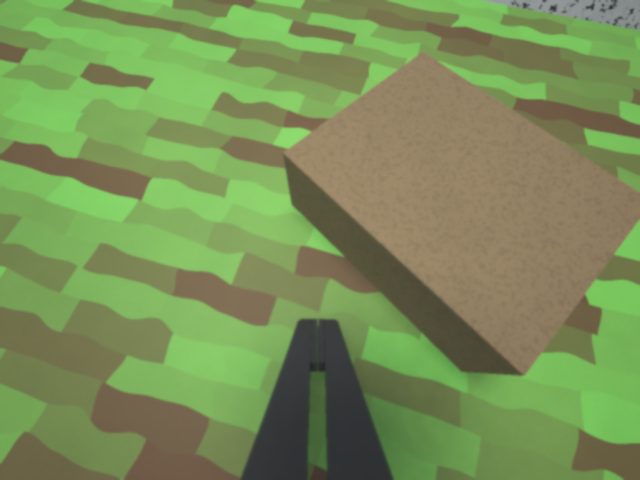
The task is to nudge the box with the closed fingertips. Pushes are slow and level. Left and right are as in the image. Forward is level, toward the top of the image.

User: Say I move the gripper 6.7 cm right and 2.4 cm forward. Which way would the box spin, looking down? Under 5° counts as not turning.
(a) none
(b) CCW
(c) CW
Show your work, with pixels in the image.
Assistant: The push goes from [317, 322] to [490, 260].
In the image, it goes mostly right.
The center of mass is at [441, 203]. Projected to the push's height, it's at [435, 210].
The push's line passes below the center of mass.
Pushing right, below the center of mass, turns it counterclockwise.
Answer: b
